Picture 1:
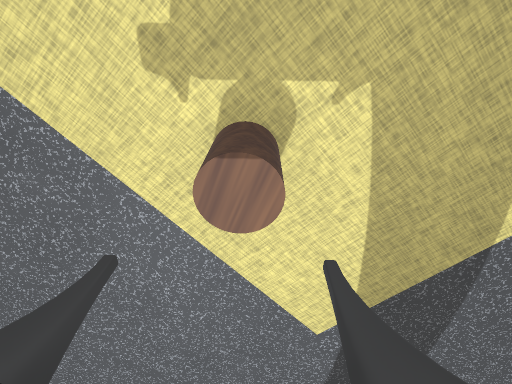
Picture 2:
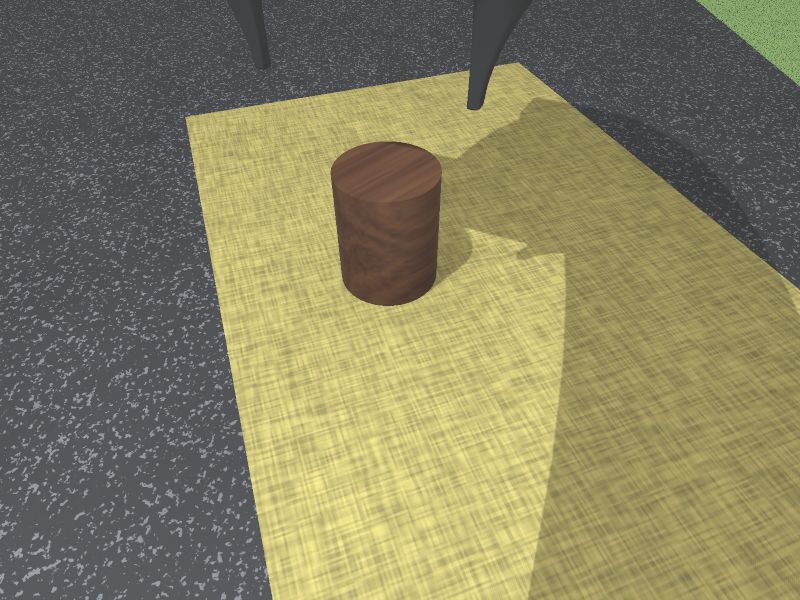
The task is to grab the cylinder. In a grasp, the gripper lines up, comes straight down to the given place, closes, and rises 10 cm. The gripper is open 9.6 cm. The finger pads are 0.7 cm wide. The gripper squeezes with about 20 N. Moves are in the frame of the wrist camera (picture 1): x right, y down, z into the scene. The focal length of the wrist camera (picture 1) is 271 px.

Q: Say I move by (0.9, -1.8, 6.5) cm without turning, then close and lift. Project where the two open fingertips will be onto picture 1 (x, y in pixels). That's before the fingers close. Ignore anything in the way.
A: (176, 211) and (312, 214)

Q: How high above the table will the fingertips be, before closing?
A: 4.9 cm

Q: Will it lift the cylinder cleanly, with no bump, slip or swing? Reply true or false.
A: false

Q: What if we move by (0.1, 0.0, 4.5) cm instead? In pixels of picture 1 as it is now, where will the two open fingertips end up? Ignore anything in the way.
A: (154, 241) and (306, 245)

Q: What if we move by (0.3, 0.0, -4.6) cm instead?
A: (48, 297) and (371, 306)

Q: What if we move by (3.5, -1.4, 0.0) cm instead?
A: (191, 229) and (398, 233)

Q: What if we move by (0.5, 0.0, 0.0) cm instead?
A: (127, 259) and (333, 264)
